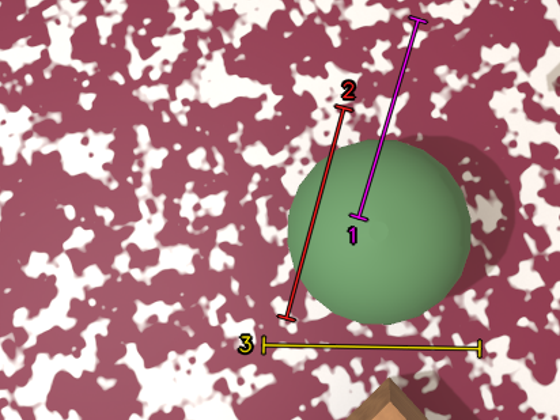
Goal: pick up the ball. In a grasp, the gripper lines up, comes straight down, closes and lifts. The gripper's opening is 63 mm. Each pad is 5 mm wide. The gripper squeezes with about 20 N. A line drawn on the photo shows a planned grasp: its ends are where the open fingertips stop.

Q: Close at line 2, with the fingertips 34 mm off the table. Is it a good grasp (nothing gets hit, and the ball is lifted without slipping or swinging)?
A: No
